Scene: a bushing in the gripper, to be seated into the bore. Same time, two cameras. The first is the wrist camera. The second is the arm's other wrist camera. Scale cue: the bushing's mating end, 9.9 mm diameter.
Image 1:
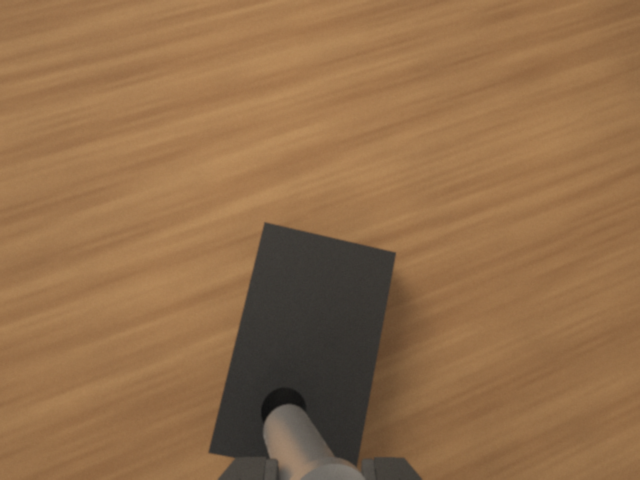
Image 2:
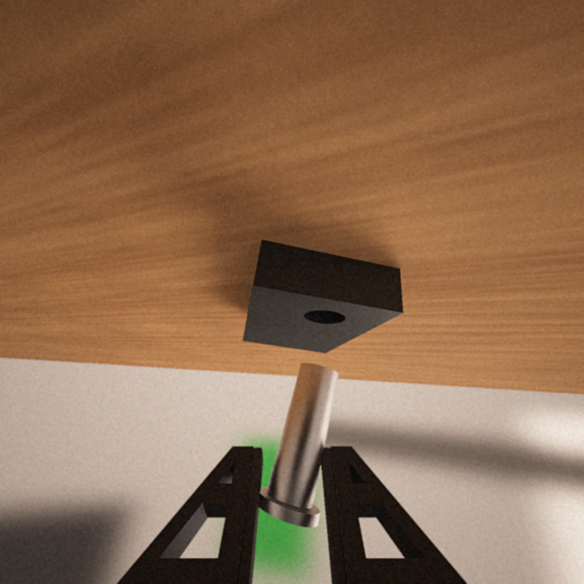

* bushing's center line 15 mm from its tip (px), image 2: (304, 433)
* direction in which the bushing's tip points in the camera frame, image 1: [-0.28, 0.09, 0.96]
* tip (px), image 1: (286, 428)

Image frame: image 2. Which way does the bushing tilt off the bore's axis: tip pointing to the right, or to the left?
right

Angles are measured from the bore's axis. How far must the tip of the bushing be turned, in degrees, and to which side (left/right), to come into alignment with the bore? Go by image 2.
10 degrees, left
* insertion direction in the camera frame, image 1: [-0.10, 0.14, 0.99]
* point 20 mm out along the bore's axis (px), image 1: (284, 443)
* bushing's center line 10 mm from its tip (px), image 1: (297, 450)
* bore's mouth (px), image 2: (324, 317)

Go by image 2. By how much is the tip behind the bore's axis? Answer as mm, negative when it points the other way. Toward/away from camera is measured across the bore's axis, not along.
0.5

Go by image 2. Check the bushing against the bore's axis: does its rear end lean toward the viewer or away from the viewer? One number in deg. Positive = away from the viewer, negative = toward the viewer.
-3

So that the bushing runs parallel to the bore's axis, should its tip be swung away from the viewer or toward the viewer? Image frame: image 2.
toward
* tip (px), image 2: (319, 369)
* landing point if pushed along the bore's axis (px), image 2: (322, 318)
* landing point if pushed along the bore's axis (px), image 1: (286, 408)
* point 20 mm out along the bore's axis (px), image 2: (320, 395)
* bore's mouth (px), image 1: (283, 411)
